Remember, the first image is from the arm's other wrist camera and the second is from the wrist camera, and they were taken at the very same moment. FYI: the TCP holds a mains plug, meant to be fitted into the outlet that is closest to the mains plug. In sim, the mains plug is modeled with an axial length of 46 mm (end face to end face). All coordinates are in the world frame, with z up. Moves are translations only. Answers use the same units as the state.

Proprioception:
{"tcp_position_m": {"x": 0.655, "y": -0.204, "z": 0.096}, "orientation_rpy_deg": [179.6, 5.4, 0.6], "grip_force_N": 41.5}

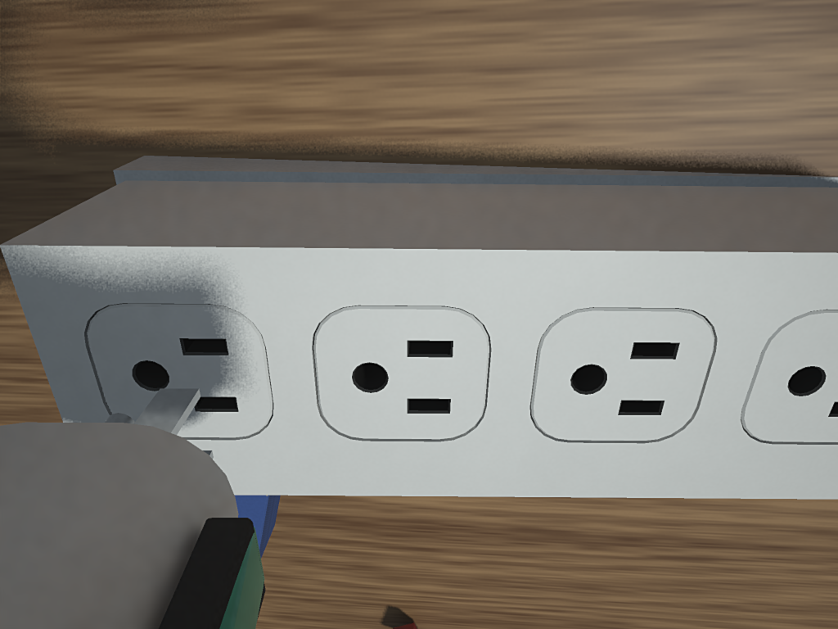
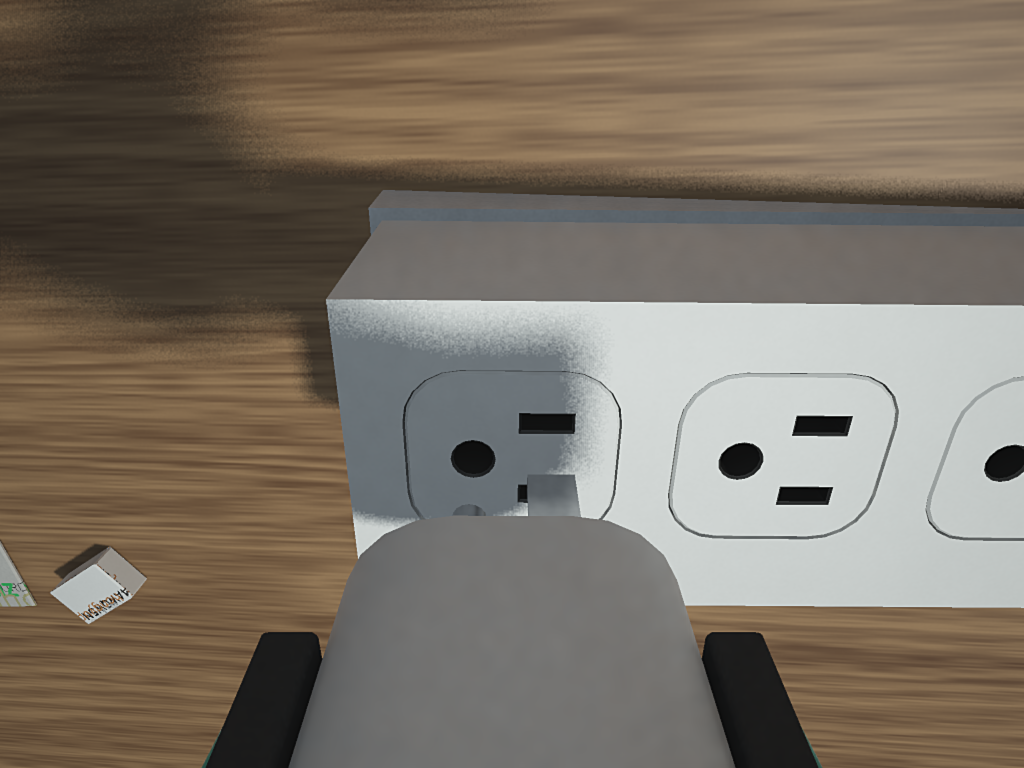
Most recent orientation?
[179.6, 5.4, 0.6]
